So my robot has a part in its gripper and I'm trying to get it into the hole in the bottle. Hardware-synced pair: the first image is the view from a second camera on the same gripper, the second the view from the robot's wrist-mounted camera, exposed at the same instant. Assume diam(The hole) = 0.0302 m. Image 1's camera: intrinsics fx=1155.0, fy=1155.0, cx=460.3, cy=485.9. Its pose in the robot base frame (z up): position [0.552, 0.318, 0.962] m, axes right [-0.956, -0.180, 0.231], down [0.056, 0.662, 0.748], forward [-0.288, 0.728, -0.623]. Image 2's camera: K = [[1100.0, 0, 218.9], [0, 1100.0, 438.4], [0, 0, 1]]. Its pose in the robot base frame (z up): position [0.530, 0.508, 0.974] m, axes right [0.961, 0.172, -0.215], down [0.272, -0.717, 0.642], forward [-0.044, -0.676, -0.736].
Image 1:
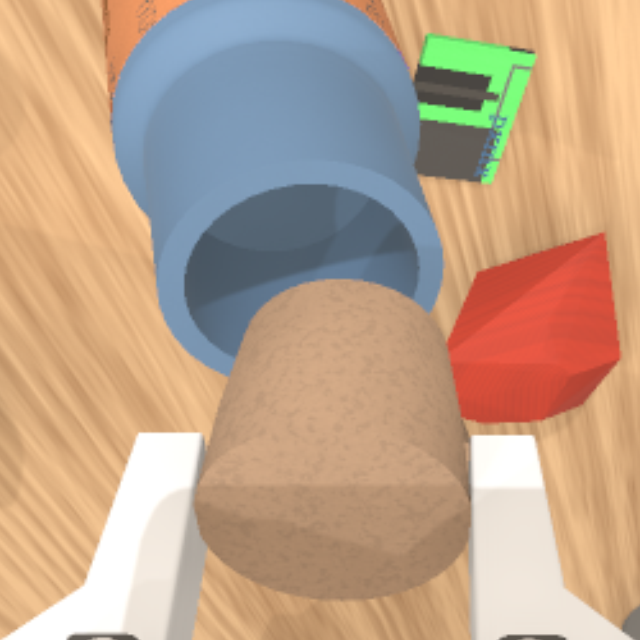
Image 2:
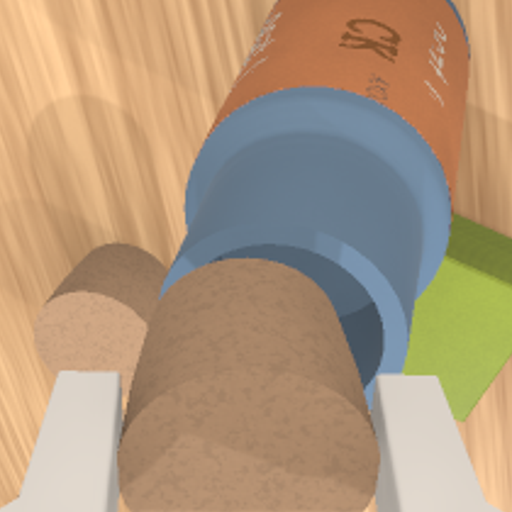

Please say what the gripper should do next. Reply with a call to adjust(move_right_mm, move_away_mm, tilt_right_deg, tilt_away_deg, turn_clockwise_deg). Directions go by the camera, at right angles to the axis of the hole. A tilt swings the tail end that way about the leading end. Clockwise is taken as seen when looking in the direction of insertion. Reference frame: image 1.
adjust(-3.0, -5.6, 13, 2, 0)
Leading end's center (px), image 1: (346, 359)
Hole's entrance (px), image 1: (304, 284)
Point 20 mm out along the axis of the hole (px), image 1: (329, 392)
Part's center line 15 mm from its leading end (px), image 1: (339, 446)
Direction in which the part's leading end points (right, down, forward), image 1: [-0.01, -0.76, 0.65]
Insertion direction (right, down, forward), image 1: [-0.23, -0.75, 0.62]
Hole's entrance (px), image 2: (279, 335)
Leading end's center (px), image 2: (243, 340)
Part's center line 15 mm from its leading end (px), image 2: (246, 411)
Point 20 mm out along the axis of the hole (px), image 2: (253, 422)
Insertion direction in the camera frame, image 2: [0.22, -0.64, 0.74]
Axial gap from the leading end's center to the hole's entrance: 9.4 mm
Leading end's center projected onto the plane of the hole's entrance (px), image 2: (256, 302)
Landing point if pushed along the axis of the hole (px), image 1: (334, 311)
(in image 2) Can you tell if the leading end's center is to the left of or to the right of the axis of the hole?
Left
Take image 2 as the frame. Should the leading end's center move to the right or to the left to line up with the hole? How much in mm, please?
Right, 4.6 mm
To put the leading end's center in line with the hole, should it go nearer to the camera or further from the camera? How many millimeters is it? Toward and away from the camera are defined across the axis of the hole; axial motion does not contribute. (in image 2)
Further, 4.3 mm
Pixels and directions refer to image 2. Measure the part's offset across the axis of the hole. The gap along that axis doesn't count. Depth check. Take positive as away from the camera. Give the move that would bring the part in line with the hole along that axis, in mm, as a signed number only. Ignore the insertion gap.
+4.3
